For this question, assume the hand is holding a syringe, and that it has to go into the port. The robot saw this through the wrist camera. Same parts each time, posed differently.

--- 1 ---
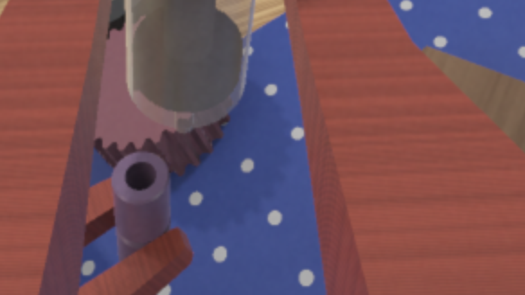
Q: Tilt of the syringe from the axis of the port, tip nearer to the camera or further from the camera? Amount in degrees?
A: Further, 4°
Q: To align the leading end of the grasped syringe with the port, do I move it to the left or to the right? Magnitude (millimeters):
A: Left, 8.3 mm
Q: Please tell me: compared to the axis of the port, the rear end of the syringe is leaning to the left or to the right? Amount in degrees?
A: Right, 2°
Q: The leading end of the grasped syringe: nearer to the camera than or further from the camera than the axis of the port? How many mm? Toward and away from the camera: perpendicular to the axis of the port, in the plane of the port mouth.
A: Further, 5.1 mm
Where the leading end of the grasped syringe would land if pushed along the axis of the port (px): (184, 148)

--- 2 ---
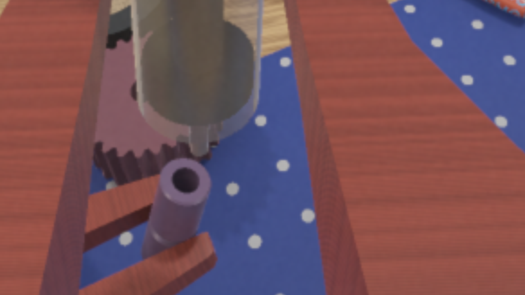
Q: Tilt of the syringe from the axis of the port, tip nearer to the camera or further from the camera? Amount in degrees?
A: Further, 3°
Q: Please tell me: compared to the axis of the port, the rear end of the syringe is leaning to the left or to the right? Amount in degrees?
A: Left, 11°
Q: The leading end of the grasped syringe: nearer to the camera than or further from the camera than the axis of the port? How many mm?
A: Nearer, 7.8 mm
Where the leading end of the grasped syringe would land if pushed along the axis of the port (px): (179, 215)

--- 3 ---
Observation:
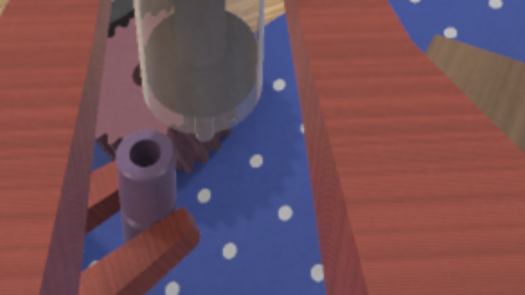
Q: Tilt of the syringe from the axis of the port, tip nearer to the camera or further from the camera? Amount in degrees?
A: Further, 3°
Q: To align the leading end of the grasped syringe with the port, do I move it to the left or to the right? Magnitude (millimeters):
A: Left, 10.9 mm
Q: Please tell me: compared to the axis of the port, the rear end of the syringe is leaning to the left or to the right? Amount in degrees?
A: Left, 1°
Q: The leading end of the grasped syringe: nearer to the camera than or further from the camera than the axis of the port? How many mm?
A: Further, 2.9 mm
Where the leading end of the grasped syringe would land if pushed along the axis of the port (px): (204, 135)

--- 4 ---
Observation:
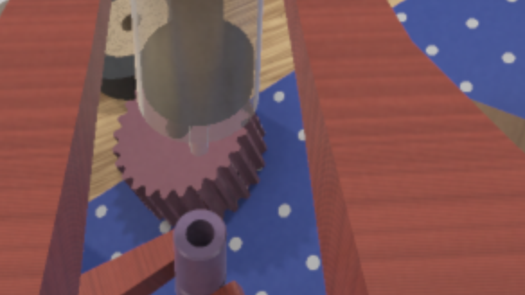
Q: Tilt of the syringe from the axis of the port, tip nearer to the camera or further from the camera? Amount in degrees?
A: 0°
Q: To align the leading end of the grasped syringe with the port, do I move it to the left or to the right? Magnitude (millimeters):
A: 0.0 mm
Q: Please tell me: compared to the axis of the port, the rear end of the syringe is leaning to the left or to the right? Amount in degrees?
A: 0°
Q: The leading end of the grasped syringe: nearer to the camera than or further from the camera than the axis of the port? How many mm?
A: 0.0 mm
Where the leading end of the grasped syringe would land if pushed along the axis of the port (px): (200, 233)

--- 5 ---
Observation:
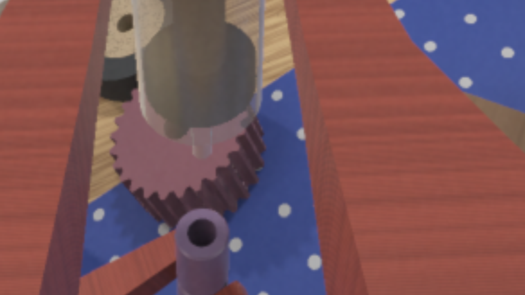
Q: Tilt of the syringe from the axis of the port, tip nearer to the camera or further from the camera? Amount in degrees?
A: Nearer, 1°
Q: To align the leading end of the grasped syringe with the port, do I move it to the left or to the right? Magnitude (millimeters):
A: Left, 0.2 mm
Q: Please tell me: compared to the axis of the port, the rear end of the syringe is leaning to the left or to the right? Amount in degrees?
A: 0°
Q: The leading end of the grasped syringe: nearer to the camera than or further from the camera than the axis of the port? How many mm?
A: Further, 0.5 mm
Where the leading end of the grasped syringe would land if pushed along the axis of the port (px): (203, 230)

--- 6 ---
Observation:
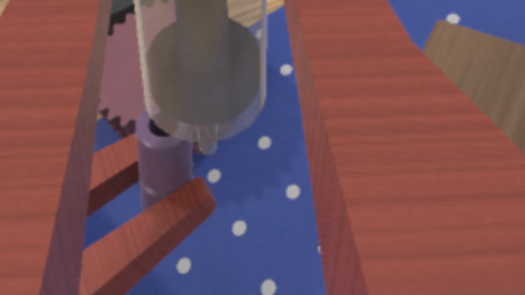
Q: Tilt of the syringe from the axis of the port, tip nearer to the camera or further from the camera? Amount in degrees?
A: 0°
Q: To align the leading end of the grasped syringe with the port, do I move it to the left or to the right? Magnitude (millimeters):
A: Left, 8.1 mm
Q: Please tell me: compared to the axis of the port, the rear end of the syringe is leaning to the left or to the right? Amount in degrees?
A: Left, 2°
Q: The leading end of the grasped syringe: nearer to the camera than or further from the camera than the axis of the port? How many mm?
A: Nearer, 6.5 mm
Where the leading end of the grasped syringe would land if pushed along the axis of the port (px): (208, 151)

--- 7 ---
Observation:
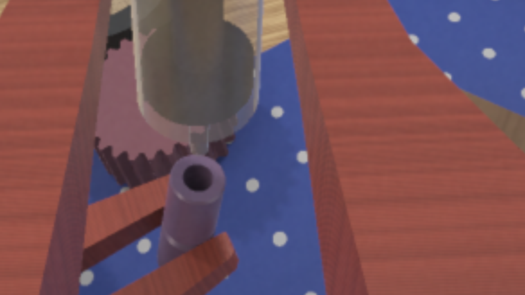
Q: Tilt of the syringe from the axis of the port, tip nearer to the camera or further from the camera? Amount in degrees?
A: Further, 2°
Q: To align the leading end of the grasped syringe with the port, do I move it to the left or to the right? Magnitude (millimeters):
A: Right, 0.8 mm
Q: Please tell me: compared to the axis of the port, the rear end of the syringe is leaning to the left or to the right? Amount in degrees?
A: Left, 7°
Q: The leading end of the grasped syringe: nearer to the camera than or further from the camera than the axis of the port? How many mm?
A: Nearer, 1.0 mm
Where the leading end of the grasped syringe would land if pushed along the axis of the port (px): (192, 181)

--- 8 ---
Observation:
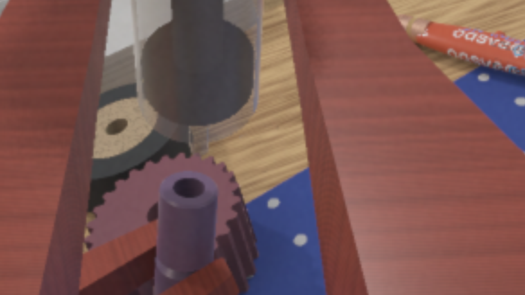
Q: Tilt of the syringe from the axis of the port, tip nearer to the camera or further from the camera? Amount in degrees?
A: Further, 21°
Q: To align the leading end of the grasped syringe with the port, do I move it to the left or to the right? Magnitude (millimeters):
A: Left, 1.4 mm
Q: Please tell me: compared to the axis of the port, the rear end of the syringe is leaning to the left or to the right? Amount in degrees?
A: Left, 3°
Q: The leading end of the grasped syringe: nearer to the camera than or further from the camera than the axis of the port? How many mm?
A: Further, 1.1 mm
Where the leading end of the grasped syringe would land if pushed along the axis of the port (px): (196, 184)
